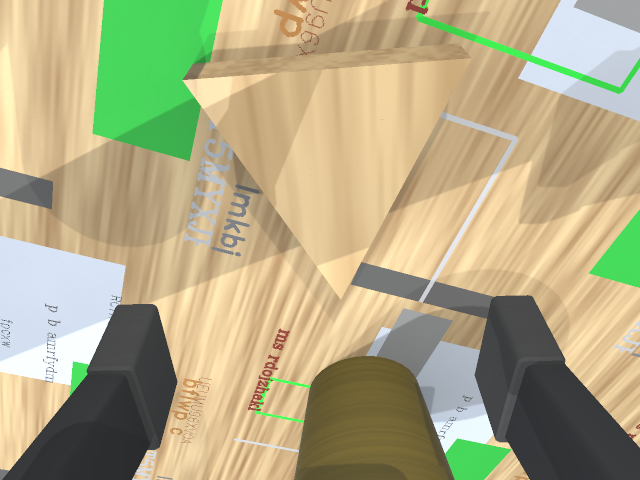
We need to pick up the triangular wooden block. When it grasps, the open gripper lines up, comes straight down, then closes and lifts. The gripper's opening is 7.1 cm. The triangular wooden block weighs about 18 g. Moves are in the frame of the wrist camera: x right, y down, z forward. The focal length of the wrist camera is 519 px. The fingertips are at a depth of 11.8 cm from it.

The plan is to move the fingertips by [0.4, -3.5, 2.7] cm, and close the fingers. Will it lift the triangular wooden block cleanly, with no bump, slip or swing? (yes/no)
yes

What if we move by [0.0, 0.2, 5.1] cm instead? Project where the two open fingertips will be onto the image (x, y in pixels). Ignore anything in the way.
[214, 318] and [433, 313]

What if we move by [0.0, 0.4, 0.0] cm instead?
[168, 363] and [481, 356]
